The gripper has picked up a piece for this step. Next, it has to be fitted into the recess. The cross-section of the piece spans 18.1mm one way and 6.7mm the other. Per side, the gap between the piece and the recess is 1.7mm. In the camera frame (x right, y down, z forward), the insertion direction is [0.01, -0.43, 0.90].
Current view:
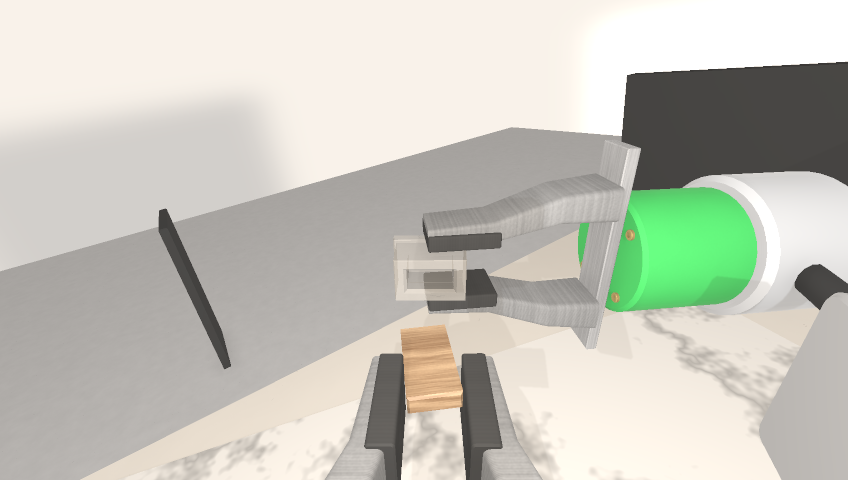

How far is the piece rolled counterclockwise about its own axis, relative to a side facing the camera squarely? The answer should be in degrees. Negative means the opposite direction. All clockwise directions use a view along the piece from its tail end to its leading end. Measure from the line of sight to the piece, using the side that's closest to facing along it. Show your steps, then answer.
Across its leading end, its midline runs from (402, 334) to (442, 330)
Square to the camera, that would run from (403, 336) to (442, 328)
So it's rolled about 5° clockwise
Answer: -5
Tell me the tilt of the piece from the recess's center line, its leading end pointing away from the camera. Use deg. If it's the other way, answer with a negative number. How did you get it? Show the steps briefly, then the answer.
Leading end at (422, 332)
30 mm back along its center line: (432, 384)
If it were straight, that would be at (421, 390)
The difference has a component of 4.8 px toward the camera
At about 2.18 px/mm, that's 4.8 / 2.18 = 2.2 mm
Its tail end leans asin(2.2 / 30) = 4° that way, so its leading end points away from the camera
Answer: 4
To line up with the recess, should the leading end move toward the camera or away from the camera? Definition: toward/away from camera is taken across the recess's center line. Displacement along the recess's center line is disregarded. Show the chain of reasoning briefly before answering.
Leading end at (422, 332), recess at (430, 281)
Gap along the axis ≈ 23.4 mm
Pushed straight in, it lands at (423, 299)
Its miss has a component of 18.6 px away from the camera
Scale that way ≈ 1.84 px/mm
Offset = 18.6 / 1.84 = 10.1 mm
Answer: Toward
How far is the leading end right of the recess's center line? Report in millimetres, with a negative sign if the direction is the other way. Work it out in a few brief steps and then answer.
Leading end at (422, 332), recess at (430, 281)
Gap along the axis ≈ 23.4 mm
Pushed straight in, it lands at (423, 299)
Its miss has a component of 6.2 px left
Scale that way ≈ 2.18 px/mm
Offset = 6.2 / 2.18 = 2.8 mm
Answer: -2.8
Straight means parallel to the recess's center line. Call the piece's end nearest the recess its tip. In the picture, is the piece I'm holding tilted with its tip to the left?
Yes
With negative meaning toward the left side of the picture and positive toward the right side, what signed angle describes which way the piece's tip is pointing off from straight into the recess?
-7°
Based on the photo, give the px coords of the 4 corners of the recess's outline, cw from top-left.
(406, 271), (454, 271), (453, 290), (406, 290)
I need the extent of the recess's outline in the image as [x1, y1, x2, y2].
[406, 271, 454, 290]
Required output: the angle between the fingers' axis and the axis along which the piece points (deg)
8 degrees
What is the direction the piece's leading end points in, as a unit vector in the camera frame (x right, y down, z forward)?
[-0.11, -0.36, 0.93]
